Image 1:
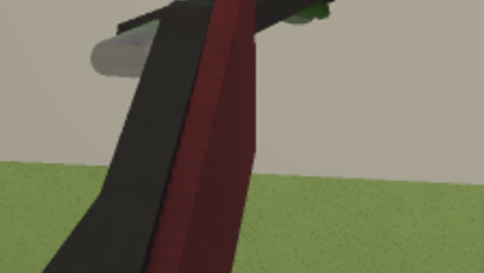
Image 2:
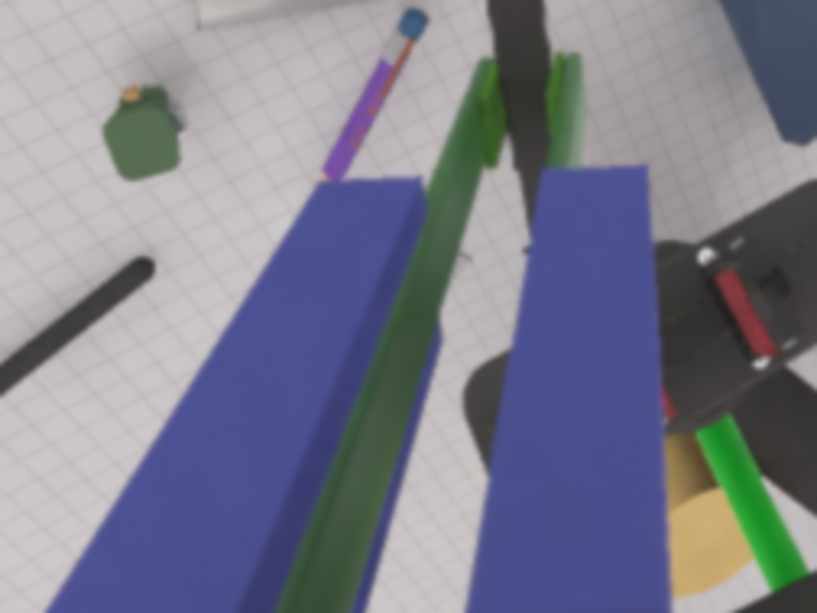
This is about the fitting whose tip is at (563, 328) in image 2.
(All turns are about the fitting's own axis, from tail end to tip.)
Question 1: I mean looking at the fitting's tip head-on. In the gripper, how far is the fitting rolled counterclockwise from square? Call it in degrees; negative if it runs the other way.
-19
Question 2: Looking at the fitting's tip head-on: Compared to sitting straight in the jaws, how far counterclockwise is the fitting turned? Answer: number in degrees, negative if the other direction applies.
-19
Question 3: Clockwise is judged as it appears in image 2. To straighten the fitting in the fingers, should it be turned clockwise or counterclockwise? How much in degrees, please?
clockwise, 19°
